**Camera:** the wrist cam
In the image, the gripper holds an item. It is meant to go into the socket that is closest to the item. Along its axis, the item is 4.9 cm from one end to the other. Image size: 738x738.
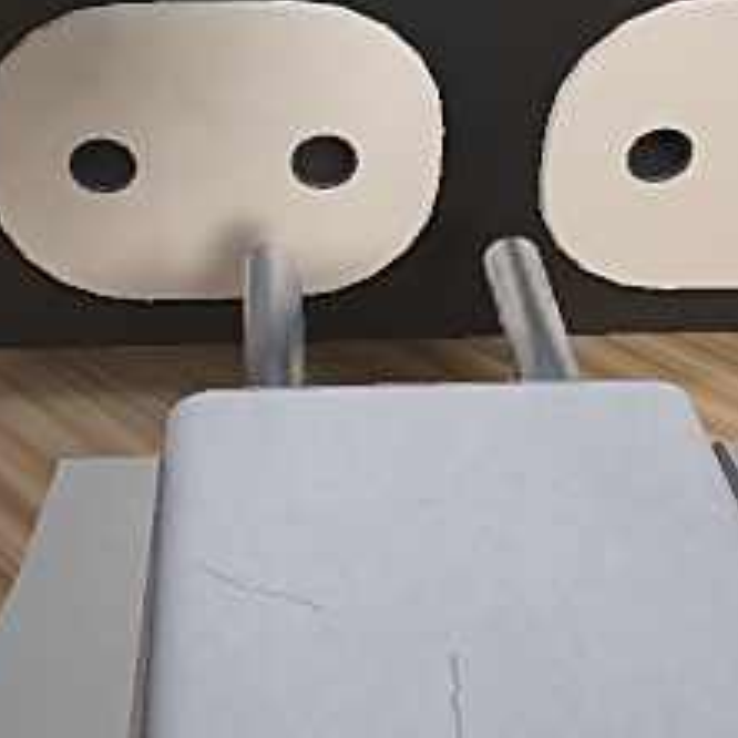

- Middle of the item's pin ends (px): (391, 256)
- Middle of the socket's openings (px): (214, 164)
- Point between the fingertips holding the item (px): (434, 502)
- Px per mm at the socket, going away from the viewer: 9.4
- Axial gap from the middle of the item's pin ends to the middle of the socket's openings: 0.0089 m
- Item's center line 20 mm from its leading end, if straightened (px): (429, 481)
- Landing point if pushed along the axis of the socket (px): (378, 184)
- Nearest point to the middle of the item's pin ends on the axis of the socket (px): (210, 235)
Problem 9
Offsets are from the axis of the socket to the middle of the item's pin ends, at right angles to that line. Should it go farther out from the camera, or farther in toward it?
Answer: Farther in toward the camera, 3.4 mm.
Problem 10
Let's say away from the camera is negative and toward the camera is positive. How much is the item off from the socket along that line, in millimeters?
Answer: -3.4 mm
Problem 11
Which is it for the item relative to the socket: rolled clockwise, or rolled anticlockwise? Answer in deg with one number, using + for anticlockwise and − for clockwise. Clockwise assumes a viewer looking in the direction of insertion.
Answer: 0
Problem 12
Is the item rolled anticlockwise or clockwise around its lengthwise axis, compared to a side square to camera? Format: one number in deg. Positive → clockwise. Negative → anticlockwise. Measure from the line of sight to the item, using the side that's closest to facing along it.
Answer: 10
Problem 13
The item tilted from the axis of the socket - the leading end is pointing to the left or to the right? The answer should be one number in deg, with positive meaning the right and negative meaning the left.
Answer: 0
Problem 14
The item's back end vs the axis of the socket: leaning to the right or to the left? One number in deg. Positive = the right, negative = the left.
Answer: 0
